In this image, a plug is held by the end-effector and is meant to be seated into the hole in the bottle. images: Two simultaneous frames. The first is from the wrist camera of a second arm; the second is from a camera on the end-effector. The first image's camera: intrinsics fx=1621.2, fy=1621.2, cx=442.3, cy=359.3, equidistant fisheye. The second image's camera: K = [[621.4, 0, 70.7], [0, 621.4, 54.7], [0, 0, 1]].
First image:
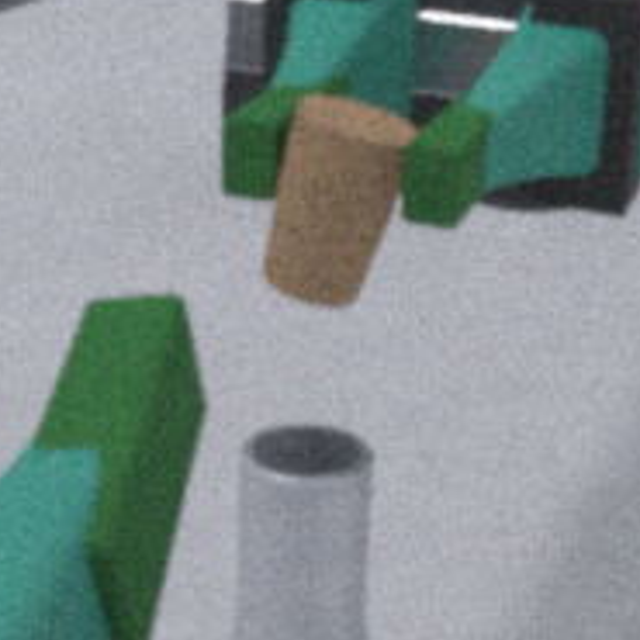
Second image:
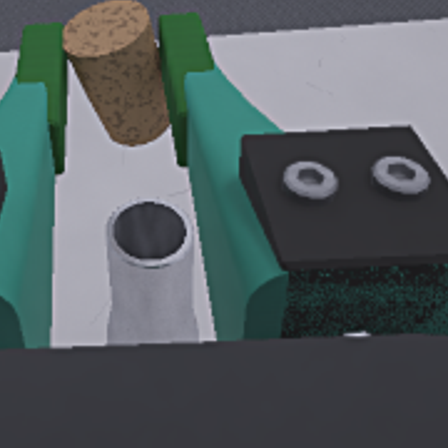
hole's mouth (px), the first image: (306, 450)
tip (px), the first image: (309, 284)
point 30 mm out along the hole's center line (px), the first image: (315, 247)
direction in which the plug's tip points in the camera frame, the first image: [-0.30, 0.87, 0.40]
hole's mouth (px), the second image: (149, 229)
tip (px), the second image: (138, 121)
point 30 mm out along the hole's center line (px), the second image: (145, 123)
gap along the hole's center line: 26.5 mm
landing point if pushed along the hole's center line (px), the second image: (142, 212)
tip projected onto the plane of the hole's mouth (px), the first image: (302, 465)

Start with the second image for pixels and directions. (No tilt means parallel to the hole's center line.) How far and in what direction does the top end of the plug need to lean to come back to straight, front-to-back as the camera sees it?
3° away from the camera

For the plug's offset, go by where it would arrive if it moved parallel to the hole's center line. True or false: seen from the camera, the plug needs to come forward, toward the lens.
True

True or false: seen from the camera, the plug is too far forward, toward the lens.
False

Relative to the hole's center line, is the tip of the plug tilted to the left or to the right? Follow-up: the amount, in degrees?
right, 13°
